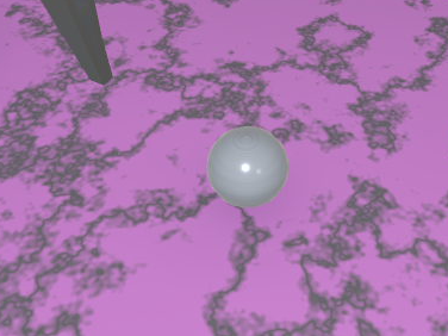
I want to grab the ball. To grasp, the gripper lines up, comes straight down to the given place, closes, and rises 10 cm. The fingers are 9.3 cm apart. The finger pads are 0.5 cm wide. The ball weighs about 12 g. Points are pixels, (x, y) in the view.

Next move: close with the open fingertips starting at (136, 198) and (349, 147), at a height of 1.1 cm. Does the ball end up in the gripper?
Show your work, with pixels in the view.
Way in: clear.
The fingers overlap it by 2.2 cm from their tips.
Width at the pads: 3.3 cm
Once gripped, the pads press on it head-on.
Weight: about 12 g
Center of mass: (247, 166), 0.2 cm horizontally from the middle of where it's gripped
The pads can hold that.
Answer: Yes.
